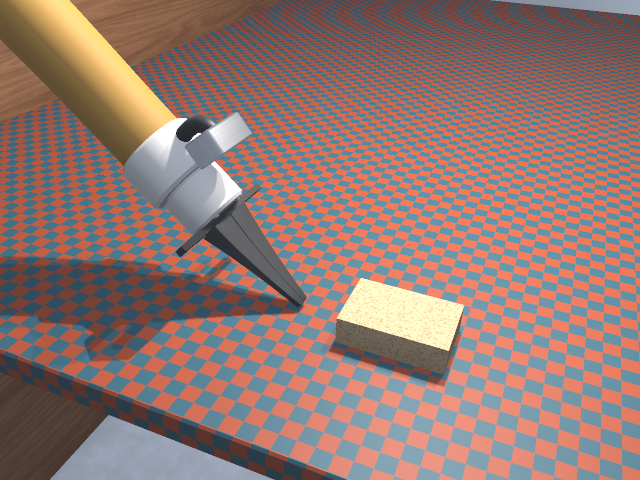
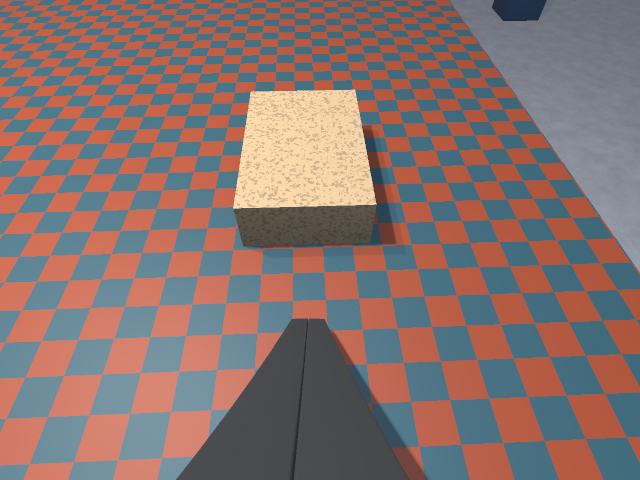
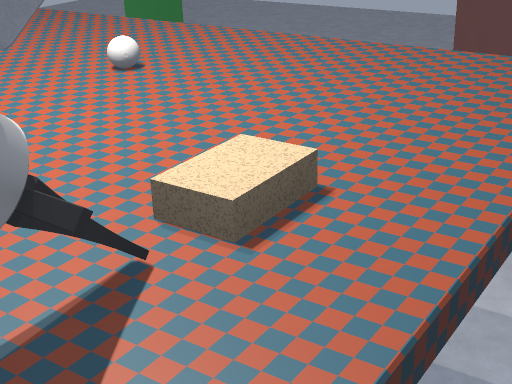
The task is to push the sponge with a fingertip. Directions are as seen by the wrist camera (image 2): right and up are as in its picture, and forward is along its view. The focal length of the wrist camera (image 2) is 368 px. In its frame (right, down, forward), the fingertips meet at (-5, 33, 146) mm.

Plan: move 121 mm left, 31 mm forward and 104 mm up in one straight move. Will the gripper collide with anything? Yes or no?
No
